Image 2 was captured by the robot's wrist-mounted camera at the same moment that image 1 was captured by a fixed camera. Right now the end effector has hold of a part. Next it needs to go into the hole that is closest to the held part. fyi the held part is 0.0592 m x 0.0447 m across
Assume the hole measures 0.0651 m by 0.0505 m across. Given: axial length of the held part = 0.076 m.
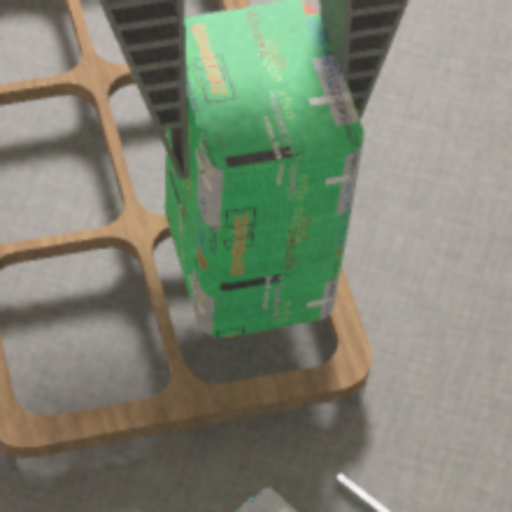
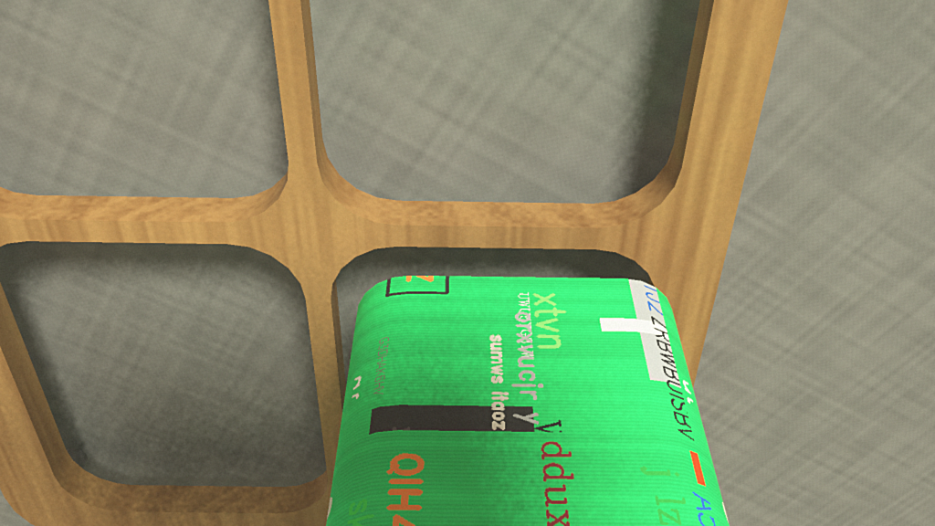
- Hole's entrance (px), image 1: [243, 293]
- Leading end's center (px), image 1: [248, 255]
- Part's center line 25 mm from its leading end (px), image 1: [253, 204]
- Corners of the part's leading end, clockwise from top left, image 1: [159, 196], [291, 174], [341, 316], [202, 342]
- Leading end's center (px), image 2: [507, 422]
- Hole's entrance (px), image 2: [488, 399]
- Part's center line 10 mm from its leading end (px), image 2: [509, 473]
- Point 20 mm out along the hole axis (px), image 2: [491, 495]
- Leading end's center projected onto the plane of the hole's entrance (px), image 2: [505, 372]
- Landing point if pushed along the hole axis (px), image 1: [246, 276]
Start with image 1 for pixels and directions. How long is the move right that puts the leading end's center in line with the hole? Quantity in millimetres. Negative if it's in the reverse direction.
-0.3
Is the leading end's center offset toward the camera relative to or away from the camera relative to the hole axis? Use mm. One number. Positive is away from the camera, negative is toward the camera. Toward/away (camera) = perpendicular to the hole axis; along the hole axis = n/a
7.0
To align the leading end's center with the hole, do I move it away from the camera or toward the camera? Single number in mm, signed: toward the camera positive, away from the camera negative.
7.0
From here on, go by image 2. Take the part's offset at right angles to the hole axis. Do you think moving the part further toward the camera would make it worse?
Yes
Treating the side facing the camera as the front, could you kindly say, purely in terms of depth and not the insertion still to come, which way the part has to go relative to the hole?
Toward the back
